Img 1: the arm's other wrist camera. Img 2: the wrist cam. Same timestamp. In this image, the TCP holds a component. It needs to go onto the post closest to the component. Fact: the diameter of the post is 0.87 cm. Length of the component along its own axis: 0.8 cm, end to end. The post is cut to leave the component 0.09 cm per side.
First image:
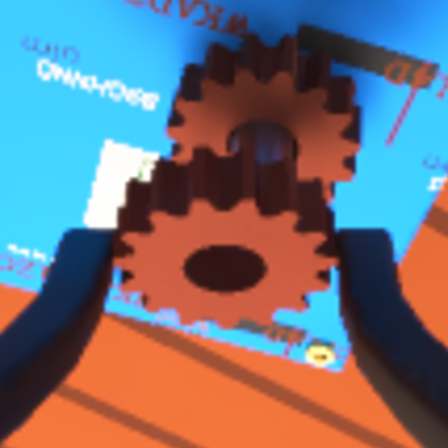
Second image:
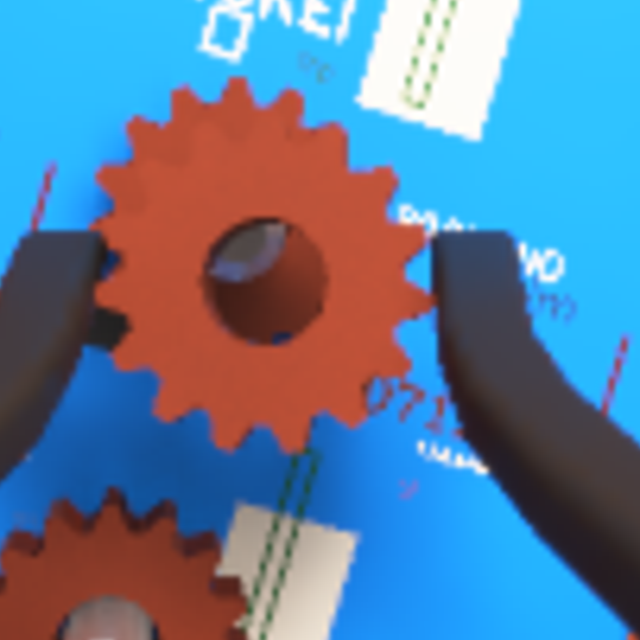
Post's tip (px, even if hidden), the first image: (252, 215)
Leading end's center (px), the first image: (225, 215)
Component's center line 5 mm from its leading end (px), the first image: (225, 247)
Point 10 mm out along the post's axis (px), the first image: (243, 270)
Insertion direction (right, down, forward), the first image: [0.09, -0.70, 0.71]
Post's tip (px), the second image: (237, 233)
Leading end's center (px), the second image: (271, 285)
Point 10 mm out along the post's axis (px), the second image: (239, 242)
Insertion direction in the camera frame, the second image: [-0.09, -0.06, 0.99]
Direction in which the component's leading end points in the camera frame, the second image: [0.02, 0.07, 1.00]
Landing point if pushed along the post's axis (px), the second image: (269, 279)
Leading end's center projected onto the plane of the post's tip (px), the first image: (229, 192)

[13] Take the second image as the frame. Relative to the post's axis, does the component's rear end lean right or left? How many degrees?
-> 6° left

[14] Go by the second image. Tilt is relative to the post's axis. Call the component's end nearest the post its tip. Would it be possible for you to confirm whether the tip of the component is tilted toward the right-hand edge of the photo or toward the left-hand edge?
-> It is tilted toward the right-hand edge.

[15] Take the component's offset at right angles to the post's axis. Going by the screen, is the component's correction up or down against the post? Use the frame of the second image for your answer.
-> The correction is up on the screen.

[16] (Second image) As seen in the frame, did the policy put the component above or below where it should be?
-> Below

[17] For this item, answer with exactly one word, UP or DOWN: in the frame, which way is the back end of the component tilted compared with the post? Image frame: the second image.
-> UP
